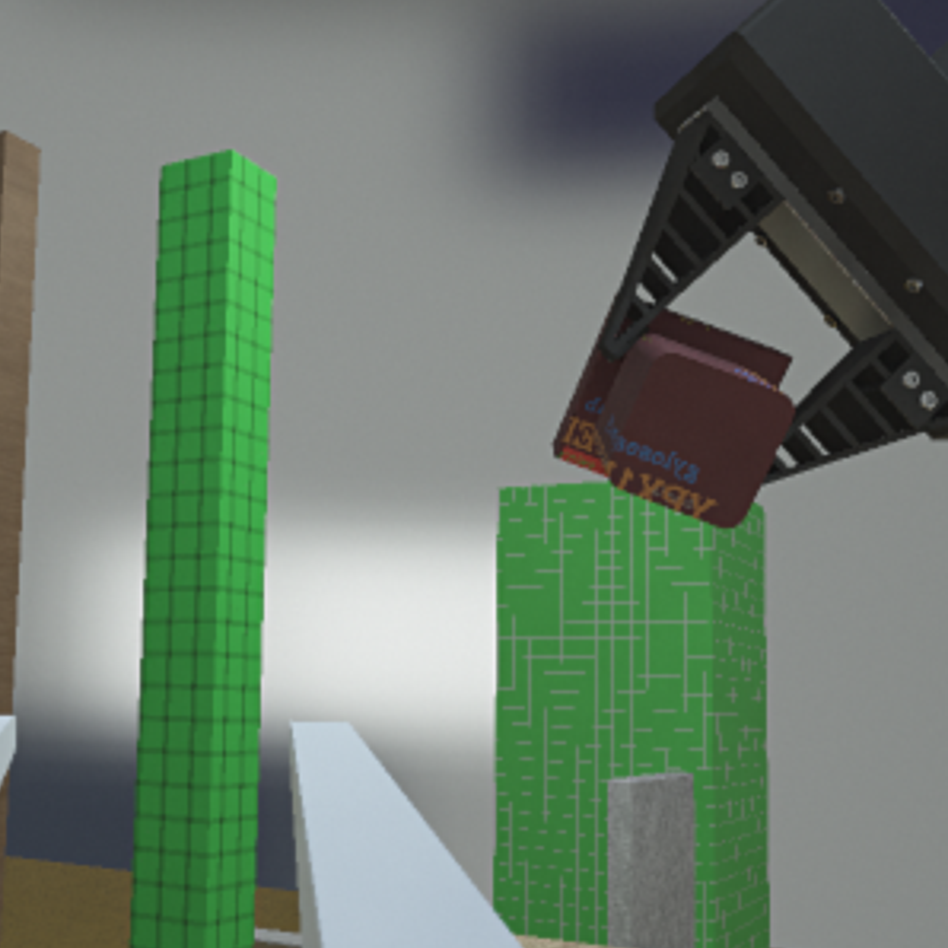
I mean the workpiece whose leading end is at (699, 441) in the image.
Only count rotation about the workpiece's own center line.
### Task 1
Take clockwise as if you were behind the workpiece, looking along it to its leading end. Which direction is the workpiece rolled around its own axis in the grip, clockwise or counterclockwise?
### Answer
Clockwise
